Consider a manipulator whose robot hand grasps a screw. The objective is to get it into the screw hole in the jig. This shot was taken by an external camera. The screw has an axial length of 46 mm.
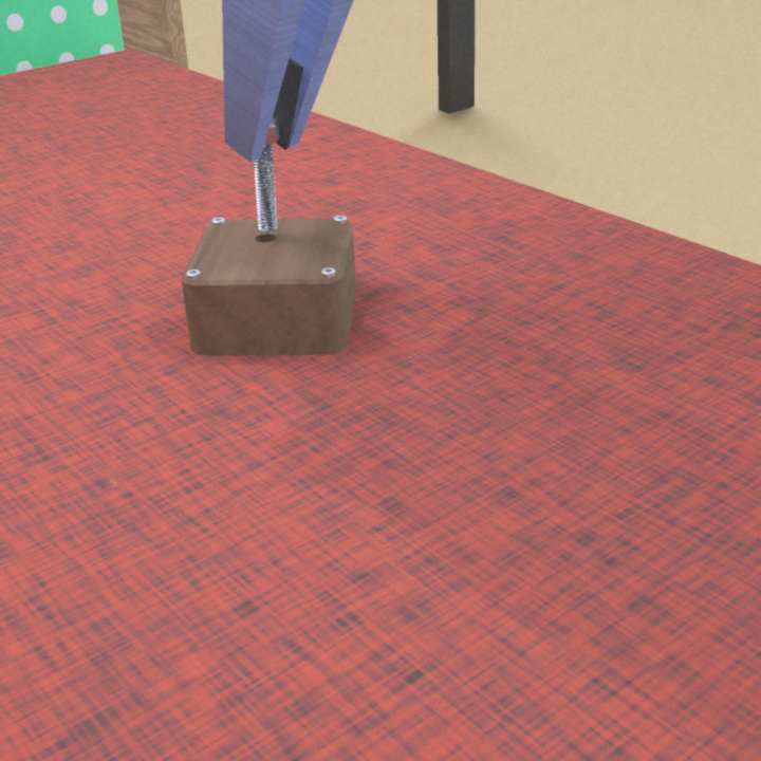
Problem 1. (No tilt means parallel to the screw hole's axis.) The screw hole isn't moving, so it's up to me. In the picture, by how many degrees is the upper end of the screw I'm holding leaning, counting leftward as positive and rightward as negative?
-2°
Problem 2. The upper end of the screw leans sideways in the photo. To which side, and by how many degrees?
Right, 2°
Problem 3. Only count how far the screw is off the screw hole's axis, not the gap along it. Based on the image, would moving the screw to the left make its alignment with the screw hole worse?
No
